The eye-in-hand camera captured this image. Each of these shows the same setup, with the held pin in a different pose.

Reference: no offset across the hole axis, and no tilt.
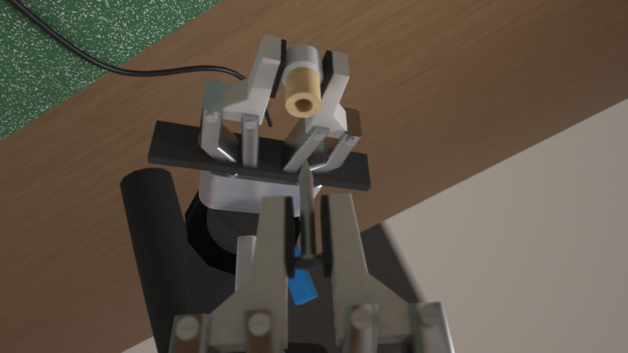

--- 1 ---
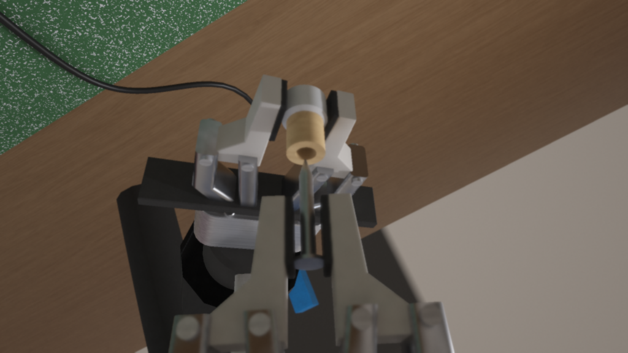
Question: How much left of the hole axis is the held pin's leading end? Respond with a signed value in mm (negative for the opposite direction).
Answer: 0
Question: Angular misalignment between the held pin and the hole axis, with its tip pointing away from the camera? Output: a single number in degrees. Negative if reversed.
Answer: 0
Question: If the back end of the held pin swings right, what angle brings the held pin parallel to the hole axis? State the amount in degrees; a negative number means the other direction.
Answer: 0
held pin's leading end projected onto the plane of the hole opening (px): (305, 154)

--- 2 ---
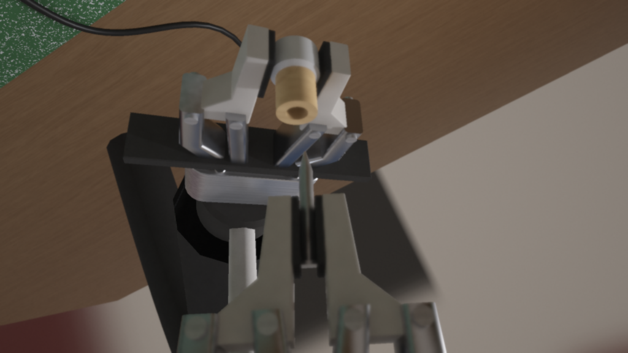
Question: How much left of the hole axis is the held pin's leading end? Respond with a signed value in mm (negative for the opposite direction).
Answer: -2
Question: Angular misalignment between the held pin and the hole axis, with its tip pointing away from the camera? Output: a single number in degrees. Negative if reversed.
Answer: -5
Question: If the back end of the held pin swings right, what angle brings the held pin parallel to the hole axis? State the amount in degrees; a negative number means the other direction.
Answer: 1
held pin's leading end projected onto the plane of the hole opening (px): (303, 126)

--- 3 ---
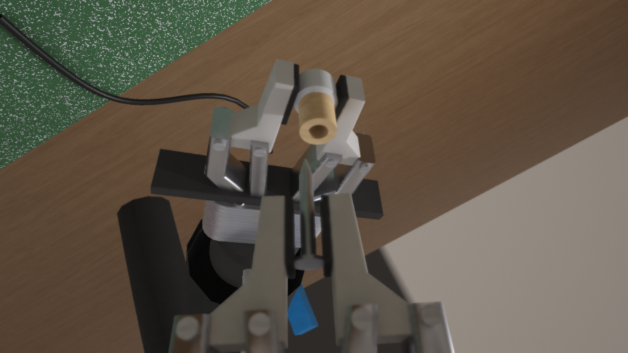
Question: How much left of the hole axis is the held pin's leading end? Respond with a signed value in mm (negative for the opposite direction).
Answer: 5
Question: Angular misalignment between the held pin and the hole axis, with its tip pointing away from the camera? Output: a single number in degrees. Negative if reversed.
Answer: -4
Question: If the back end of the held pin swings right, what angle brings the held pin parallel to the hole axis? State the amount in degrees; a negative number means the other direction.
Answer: 1
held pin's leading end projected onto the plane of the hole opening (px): (304, 134)
